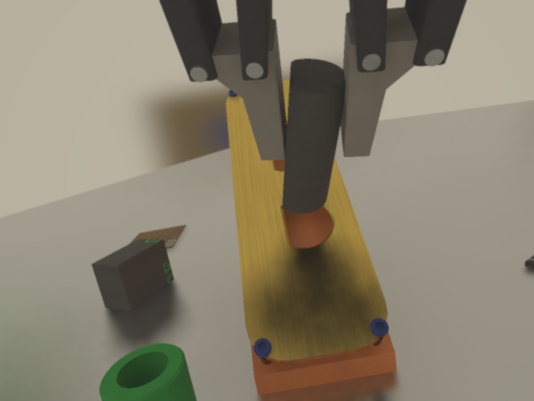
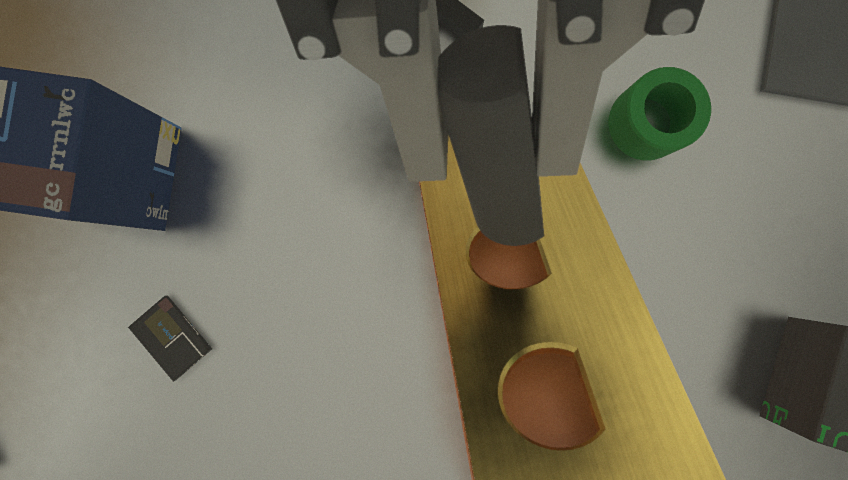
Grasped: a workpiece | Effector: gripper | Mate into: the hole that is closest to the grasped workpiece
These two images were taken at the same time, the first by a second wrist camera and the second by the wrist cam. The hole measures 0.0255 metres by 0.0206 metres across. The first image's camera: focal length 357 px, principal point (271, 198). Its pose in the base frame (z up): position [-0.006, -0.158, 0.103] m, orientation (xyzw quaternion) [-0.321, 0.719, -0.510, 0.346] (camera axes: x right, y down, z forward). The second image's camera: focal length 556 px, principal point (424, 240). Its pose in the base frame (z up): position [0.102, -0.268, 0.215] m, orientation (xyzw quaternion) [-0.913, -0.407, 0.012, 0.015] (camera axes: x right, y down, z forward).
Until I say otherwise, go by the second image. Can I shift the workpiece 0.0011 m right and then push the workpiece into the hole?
No. That move goes the wrong way. Swing the workpiece's tail end 6.7 deg right and 8.2 deg farther from the camera, pivoting on its tip. Twist it 10.9 deg counterclockwise, as seen from its tail end. Move the workpiece 0.0011 m left. Then slide it straight in.
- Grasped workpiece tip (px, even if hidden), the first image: (298, 195)
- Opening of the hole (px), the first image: (303, 221)
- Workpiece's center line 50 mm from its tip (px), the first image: (311, 78)
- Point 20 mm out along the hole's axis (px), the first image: (301, 193)
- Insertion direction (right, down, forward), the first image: [0.11, 0.62, 0.78]
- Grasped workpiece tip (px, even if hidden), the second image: (517, 210)
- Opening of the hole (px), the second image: (512, 250)
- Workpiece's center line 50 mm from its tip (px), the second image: (490, 69)
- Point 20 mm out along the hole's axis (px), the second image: (512, 204)
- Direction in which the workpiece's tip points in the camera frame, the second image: [0.24, 0.50, 0.83]
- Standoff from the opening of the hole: 0.0180 m
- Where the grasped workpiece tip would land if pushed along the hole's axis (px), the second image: (516, 251)
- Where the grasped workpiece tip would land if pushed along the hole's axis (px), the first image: (300, 220)

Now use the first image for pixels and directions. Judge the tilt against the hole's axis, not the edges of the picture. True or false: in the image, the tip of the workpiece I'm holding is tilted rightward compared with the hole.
False
